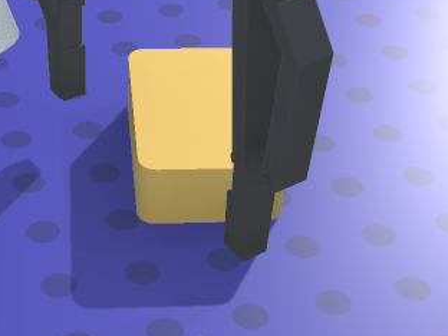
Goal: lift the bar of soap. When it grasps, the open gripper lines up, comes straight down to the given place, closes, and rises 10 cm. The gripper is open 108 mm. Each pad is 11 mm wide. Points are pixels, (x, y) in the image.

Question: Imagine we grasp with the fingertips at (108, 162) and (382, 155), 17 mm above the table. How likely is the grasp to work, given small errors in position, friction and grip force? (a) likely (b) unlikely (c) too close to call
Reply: a
